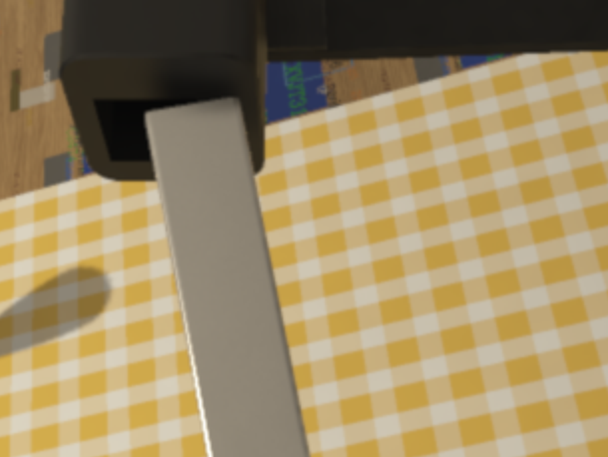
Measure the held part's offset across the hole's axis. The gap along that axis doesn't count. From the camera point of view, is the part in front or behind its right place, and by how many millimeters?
In front, 4 mm

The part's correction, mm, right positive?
-7 mm

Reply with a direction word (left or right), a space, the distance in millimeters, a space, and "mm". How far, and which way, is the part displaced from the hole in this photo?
right 7 mm

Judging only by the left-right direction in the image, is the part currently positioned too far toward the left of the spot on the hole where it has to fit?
No

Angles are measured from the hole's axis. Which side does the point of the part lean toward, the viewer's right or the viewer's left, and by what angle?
The viewer's left, 11°

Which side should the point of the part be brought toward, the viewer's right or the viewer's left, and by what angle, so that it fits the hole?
The viewer's right, 11°

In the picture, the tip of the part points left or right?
left

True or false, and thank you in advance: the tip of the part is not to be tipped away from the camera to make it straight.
False

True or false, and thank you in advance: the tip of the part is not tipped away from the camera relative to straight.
True

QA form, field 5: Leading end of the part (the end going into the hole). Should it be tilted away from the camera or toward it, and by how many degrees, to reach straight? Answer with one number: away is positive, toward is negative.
2°
